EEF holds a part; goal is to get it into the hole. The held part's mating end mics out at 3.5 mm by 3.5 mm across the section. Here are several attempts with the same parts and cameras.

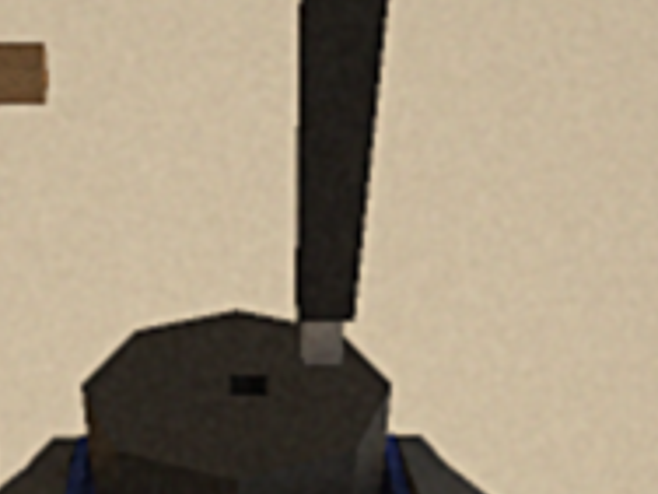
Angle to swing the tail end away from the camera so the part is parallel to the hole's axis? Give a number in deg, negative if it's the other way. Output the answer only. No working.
-1
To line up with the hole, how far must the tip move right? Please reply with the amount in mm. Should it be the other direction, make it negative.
-7.2
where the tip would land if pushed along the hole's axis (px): (318, 409)

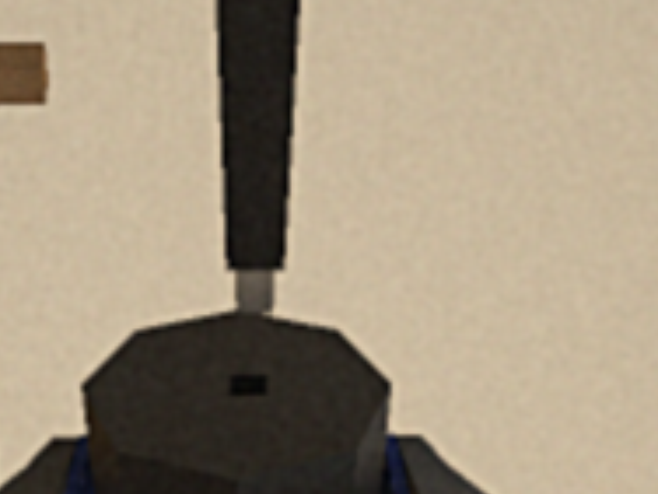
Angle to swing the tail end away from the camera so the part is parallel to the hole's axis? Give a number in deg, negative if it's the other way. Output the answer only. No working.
5
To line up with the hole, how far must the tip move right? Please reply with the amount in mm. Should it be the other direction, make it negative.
-0.5
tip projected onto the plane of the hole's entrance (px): (253, 400)

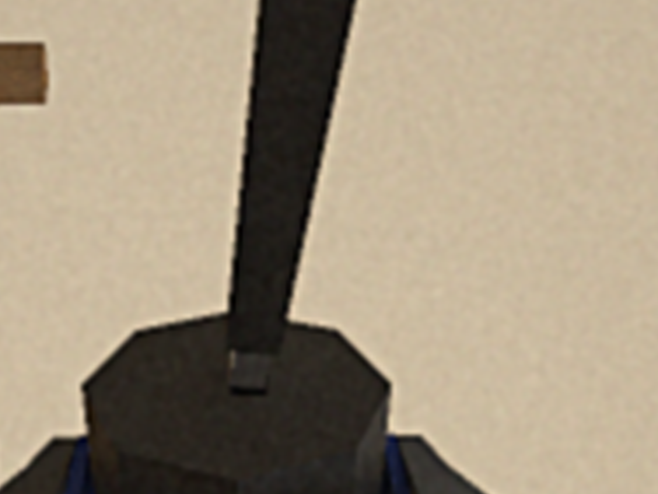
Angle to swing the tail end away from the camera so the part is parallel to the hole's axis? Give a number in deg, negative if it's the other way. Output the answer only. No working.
9
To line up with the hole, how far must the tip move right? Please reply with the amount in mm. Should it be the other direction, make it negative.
0.2
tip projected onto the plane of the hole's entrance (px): (246, 390)

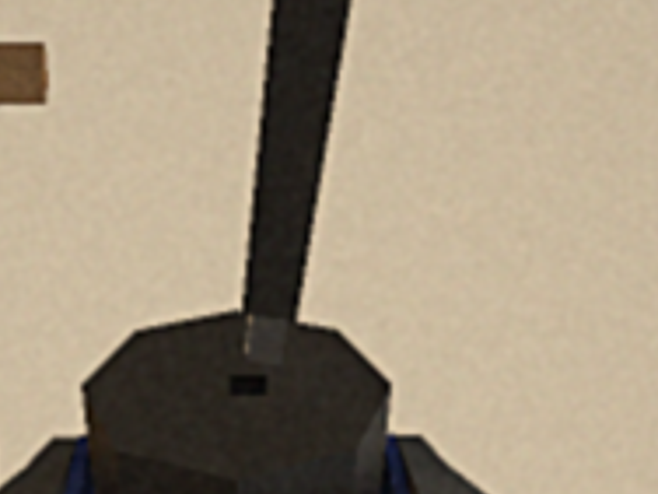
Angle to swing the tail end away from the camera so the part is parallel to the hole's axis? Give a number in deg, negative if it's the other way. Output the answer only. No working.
-14
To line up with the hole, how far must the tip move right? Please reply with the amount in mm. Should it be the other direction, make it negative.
-1.5
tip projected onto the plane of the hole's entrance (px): (262, 384)

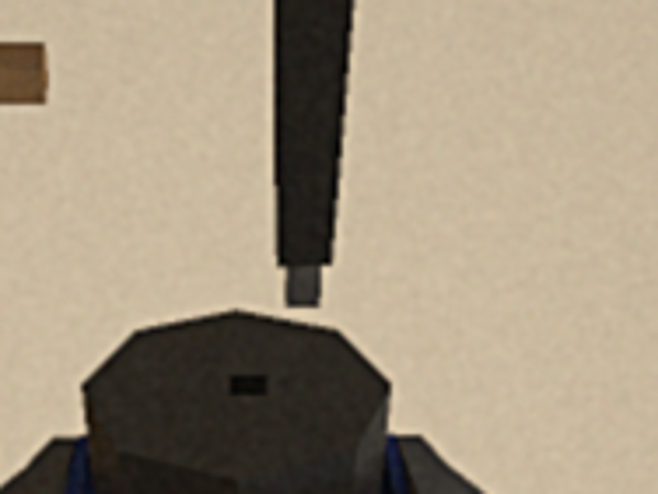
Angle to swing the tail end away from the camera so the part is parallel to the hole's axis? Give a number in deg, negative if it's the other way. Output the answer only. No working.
0
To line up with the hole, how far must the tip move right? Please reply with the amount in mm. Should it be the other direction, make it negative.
-5.3
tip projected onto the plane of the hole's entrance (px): (298, 367)

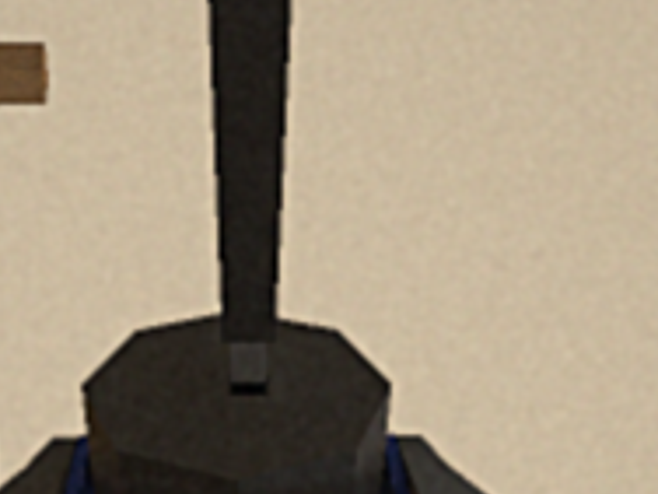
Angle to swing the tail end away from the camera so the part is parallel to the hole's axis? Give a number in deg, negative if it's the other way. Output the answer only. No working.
0
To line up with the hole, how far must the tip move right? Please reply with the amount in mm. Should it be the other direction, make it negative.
0.0
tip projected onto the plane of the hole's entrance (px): (248, 384)

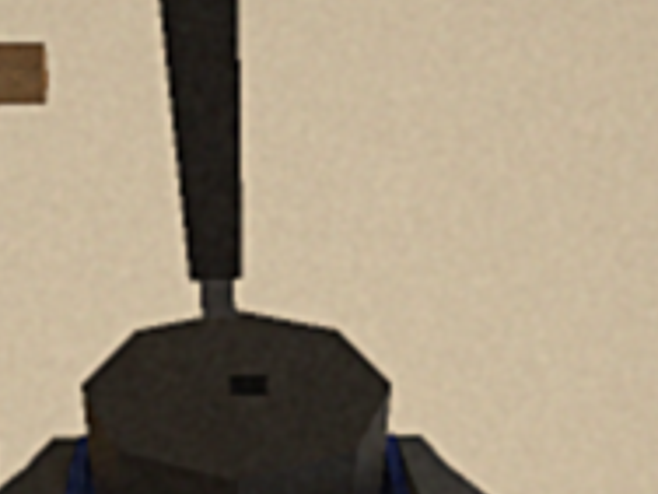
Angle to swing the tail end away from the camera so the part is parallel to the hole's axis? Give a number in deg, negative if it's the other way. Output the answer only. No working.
5
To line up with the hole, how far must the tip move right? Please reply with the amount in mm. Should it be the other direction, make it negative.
3.0
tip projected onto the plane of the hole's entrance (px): (219, 363)

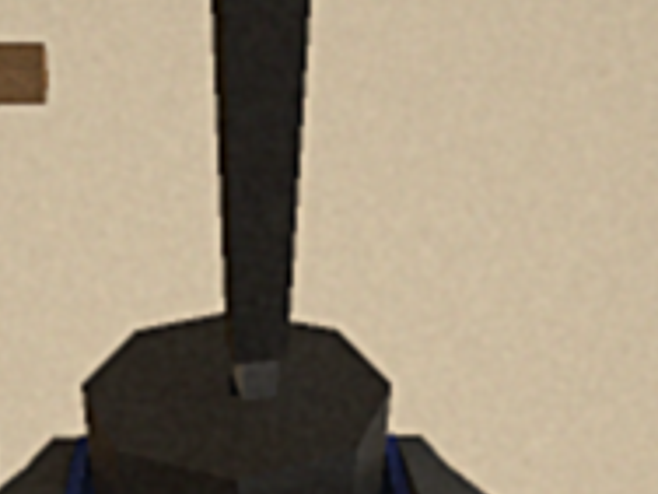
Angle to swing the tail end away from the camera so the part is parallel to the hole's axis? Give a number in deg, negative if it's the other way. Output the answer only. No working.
3
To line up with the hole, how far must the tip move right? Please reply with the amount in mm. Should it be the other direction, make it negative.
-0.8
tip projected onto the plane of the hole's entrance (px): (255, 390)
